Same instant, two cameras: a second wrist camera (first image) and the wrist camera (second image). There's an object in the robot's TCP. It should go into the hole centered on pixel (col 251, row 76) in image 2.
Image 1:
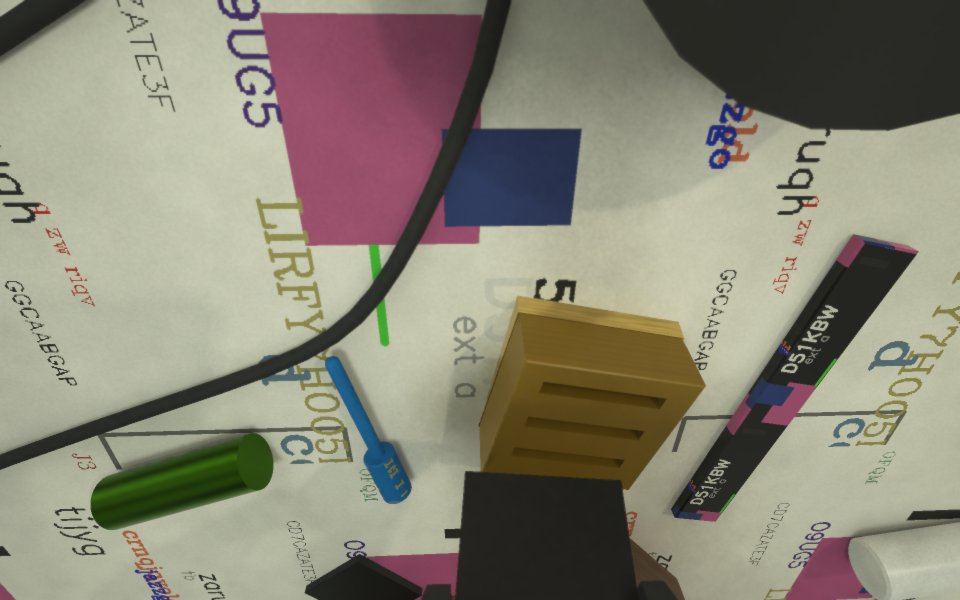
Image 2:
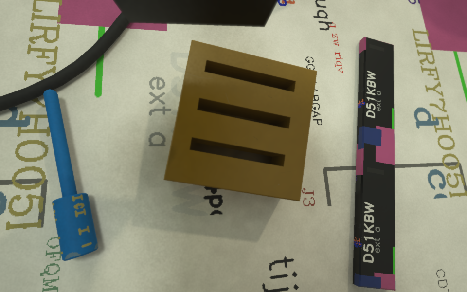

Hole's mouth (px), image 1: [603, 395]
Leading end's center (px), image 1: [542, 478]
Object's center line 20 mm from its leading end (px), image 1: [545, 584]
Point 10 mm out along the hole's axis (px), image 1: [612, 427]
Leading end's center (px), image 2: [198, 18]
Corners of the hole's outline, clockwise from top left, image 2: [206, 59], [295, 81], [294, 92], [204, 71]
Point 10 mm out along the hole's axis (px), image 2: [258, 64]
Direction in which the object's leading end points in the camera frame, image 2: [-0.10, -0.06, 0.99]
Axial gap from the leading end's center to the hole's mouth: 25.7 mm
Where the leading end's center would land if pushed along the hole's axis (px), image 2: [196, 63]
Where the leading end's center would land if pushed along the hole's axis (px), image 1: [529, 385]

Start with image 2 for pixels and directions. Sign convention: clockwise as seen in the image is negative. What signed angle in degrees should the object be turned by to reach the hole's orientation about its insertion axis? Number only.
-11

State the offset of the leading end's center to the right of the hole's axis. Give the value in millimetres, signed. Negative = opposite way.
-19.6

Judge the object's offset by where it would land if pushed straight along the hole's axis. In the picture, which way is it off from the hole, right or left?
left

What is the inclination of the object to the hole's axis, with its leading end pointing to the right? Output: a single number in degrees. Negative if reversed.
1

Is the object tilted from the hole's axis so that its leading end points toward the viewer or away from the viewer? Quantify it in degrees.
Away, 9°

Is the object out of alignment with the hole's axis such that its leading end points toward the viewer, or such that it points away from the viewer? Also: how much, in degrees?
Away, 9°

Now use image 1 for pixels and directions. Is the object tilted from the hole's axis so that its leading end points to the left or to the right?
Right
